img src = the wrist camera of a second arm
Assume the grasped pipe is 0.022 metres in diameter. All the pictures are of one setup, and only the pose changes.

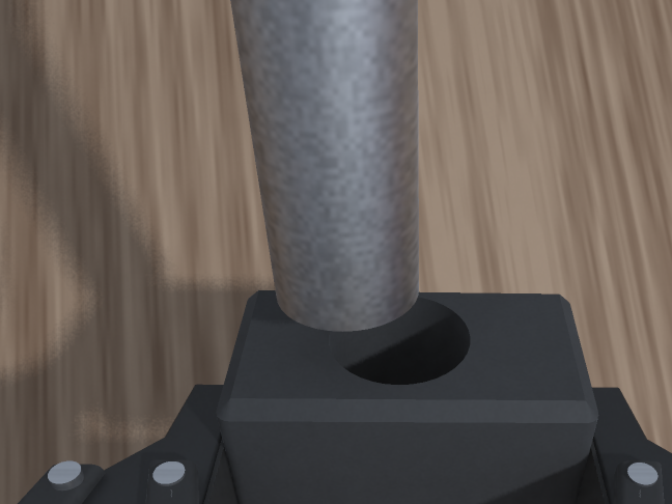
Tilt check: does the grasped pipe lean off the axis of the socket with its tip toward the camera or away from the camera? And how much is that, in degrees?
Toward, 2 degrees

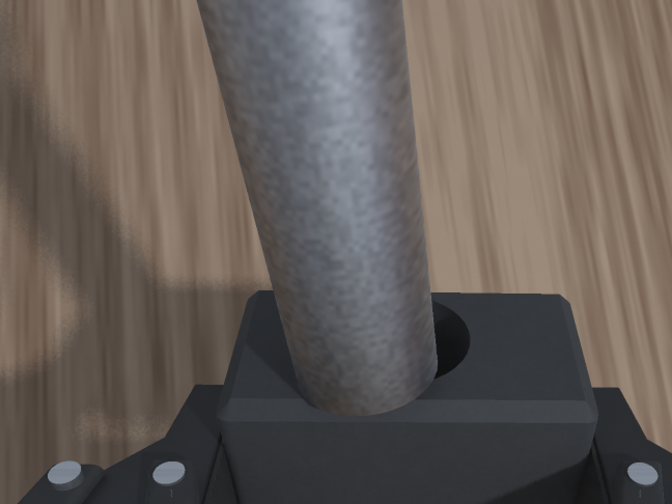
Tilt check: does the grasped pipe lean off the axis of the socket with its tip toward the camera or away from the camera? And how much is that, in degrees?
Toward, 2 degrees
